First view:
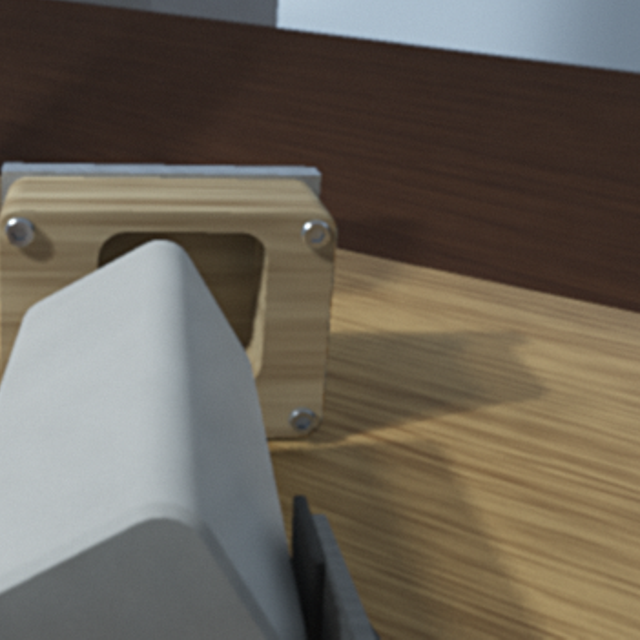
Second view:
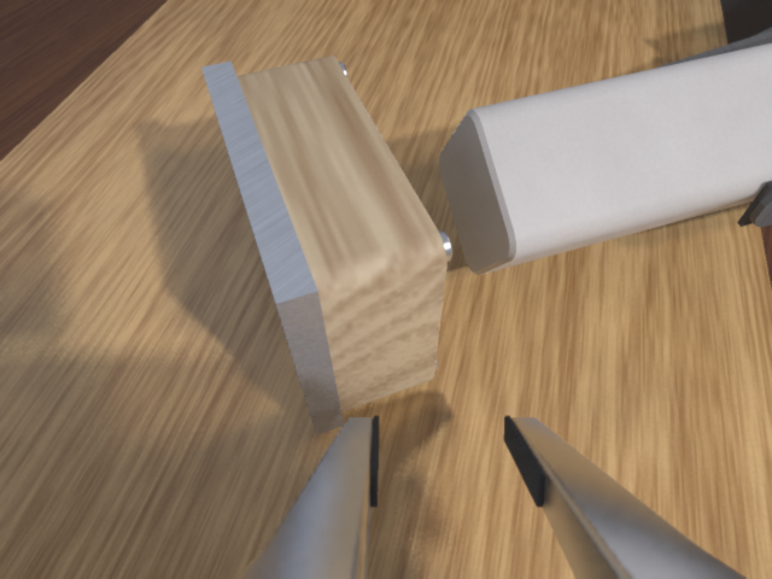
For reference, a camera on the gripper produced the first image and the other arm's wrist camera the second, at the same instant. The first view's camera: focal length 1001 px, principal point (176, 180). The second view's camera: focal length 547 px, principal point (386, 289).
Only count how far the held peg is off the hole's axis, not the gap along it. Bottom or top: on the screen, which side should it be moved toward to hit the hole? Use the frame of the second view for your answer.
top

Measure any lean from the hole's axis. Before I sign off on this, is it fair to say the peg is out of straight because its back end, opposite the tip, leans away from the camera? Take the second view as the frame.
No

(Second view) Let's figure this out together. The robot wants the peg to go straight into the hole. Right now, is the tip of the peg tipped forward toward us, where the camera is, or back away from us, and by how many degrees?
Back away from us, 3 degrees.

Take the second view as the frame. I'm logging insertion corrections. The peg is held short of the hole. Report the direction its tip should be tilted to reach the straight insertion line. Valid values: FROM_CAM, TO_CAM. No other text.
TO_CAM

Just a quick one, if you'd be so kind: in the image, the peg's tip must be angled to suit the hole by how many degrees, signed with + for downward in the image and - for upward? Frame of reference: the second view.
+2°

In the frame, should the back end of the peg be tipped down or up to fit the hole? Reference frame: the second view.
up

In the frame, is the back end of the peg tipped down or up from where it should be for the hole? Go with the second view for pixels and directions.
down

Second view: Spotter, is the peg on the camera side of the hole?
Yes
